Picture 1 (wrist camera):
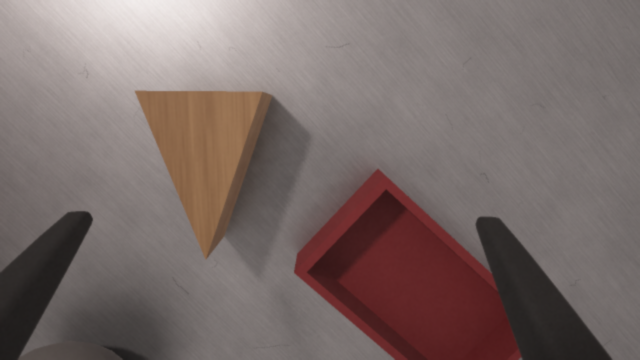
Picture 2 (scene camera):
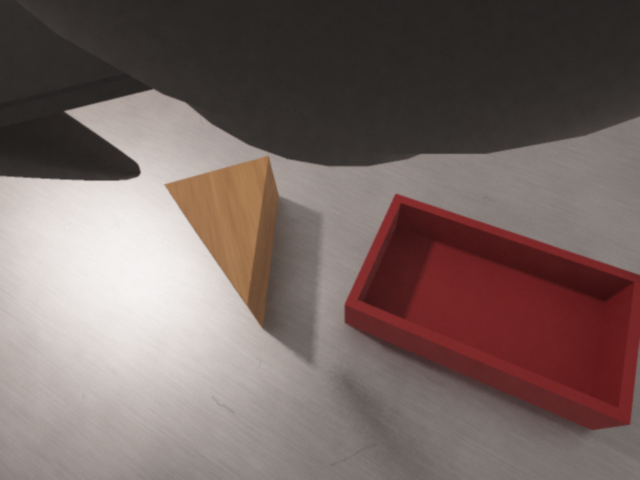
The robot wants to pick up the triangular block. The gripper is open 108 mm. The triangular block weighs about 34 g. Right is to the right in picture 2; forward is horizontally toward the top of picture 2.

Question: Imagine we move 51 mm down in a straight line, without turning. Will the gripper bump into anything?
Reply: No
